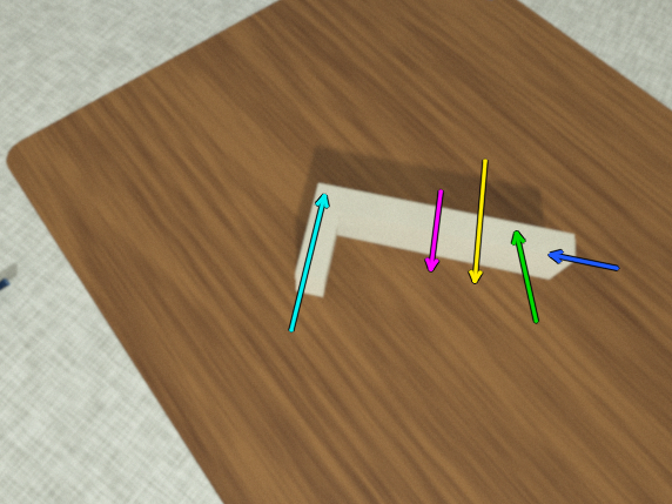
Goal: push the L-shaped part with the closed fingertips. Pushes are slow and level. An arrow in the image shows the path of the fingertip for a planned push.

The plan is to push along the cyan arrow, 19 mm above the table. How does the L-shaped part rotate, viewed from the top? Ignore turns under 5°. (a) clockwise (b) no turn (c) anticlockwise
a
